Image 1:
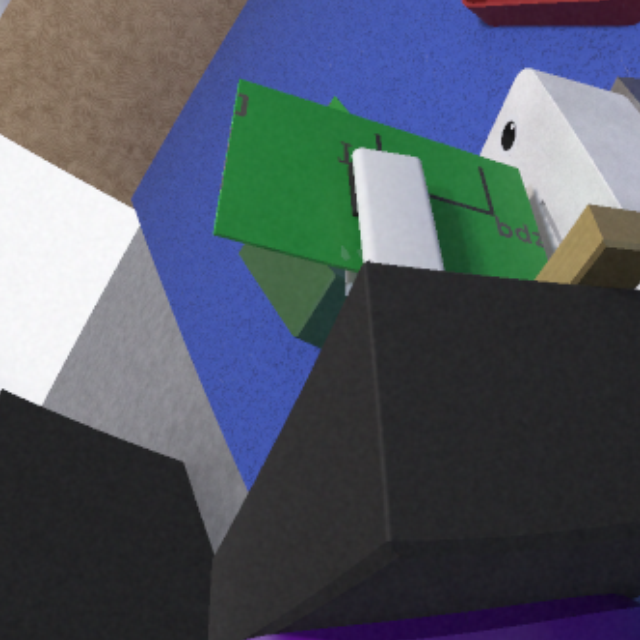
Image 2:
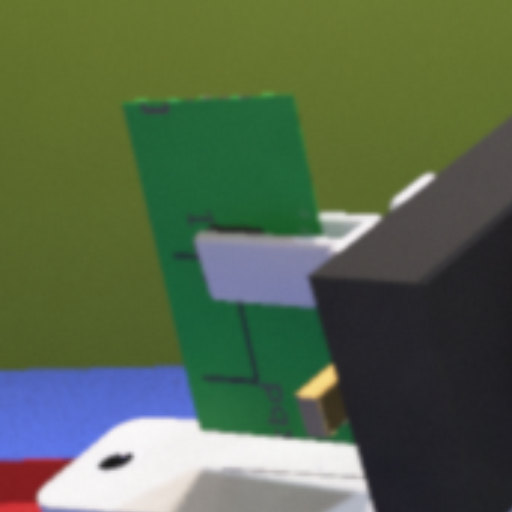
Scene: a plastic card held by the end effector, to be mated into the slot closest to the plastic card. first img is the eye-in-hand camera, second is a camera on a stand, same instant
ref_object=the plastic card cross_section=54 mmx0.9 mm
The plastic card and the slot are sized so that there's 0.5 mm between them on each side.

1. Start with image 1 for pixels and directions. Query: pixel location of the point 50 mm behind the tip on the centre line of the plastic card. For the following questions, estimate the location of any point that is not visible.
(372, 188)
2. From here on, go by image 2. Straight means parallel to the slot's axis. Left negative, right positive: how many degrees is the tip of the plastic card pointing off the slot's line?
-3°
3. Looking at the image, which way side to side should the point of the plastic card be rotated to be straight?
Right
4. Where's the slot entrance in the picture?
(312, 474)
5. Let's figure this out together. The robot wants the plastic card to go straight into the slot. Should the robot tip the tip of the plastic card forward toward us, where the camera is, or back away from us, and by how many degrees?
Back away from us, 5 degrees.
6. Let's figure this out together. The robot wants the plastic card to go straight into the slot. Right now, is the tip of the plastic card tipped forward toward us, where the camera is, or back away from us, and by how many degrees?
Forward toward us, 5 degrees.
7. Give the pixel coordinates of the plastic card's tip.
(280, 438)
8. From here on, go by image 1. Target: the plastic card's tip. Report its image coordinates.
(539, 236)
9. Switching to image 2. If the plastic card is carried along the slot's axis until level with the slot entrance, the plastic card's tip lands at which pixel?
(289, 469)
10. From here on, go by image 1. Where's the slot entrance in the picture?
(572, 266)
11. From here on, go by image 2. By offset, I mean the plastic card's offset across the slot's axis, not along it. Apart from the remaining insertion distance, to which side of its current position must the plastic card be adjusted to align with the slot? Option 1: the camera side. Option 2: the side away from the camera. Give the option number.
1
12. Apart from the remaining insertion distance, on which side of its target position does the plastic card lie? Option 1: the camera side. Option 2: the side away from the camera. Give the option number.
2
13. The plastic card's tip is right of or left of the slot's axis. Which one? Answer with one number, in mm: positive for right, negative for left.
-5.3
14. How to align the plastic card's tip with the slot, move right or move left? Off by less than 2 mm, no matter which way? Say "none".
Right
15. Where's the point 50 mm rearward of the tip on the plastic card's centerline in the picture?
(237, 245)
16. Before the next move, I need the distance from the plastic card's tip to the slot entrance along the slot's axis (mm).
8.6 mm
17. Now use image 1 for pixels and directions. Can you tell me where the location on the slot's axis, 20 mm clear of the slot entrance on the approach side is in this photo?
(509, 257)
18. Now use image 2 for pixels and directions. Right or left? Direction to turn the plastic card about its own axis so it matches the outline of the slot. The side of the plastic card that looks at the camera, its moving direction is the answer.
Right
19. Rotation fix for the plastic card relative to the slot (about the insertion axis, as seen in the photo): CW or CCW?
CCW
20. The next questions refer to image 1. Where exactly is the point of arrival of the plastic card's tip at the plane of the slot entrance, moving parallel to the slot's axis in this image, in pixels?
(565, 241)
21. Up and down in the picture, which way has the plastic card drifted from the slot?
Up
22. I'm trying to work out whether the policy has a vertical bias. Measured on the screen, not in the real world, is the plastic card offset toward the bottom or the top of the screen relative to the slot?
Top
